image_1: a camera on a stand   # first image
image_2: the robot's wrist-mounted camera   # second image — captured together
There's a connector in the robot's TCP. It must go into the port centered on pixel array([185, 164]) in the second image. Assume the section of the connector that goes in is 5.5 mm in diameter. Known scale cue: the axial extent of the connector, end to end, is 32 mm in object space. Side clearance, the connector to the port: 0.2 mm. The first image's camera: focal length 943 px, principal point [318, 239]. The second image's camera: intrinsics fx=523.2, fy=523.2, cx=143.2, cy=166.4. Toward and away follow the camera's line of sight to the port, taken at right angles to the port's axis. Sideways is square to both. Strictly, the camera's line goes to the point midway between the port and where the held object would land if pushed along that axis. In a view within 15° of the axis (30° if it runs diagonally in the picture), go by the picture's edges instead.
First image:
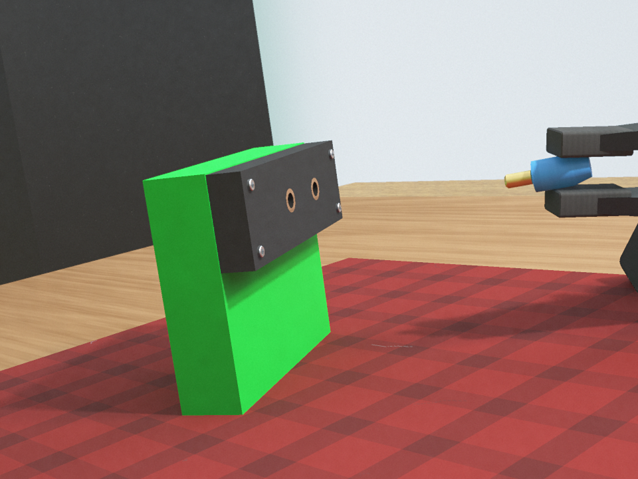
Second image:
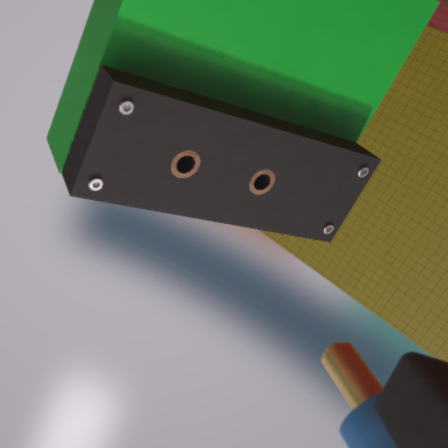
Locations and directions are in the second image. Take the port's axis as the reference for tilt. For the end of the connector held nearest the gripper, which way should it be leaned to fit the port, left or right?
right
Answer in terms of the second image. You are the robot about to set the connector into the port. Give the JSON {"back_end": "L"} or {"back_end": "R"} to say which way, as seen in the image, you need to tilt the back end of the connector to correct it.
{"back_end": "R"}
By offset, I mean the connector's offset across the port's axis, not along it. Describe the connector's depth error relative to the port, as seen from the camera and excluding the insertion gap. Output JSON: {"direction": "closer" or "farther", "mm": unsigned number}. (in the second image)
{"direction": "closer", "mm": 10.0}
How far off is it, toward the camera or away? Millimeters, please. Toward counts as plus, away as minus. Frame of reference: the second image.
+10.0 mm
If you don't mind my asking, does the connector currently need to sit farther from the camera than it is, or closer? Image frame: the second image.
farther
